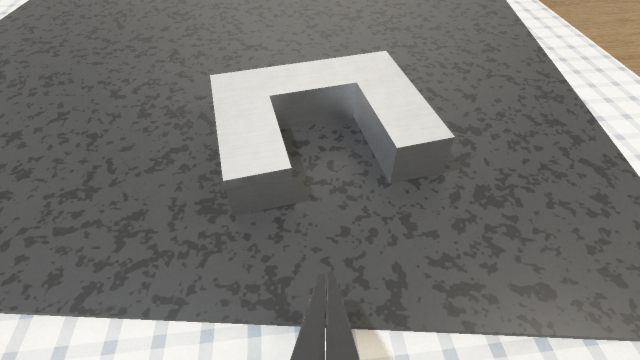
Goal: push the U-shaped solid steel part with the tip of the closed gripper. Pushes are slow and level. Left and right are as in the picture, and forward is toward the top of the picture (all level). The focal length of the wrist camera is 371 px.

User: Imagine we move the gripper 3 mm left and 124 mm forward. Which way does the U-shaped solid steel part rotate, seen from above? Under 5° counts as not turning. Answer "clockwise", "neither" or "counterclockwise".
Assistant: neither

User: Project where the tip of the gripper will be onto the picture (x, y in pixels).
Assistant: (318, 85)

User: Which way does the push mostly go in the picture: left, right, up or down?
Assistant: up

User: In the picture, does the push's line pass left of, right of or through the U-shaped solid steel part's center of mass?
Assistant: Through it

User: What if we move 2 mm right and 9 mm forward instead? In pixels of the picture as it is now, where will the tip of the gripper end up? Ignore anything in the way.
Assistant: (332, 269)

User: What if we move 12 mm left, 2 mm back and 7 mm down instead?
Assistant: (289, 308)

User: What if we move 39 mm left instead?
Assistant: (207, 294)

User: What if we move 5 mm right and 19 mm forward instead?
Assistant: (339, 244)

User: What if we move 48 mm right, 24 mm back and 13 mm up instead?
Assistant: (515, 359)
